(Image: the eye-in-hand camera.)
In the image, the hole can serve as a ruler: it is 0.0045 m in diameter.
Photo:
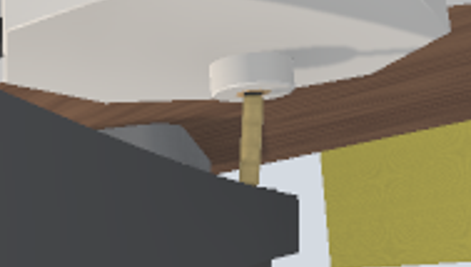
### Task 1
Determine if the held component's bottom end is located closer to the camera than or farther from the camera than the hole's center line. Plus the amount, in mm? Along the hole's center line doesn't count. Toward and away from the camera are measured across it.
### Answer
Can't tell exactly from this view: somewhere between 7.0 mm closer and 4.0 mm farther. A closer look or another angle would help.

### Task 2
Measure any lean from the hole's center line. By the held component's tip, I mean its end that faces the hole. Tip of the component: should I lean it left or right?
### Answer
Left.

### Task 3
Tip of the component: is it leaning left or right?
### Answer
Right.

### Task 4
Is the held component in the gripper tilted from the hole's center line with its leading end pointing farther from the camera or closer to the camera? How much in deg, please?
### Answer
Hard to tell from this view: probably between 10° closer and 20° farther. I'd look again from closer, or from another side.
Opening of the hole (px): [253, 93]
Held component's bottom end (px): [253, 95]

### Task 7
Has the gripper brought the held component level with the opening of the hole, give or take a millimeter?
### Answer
Yes
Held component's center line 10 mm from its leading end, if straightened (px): [258, 145]
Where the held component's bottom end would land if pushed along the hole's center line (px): [253, 93]
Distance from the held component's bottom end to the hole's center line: 0.0 mm
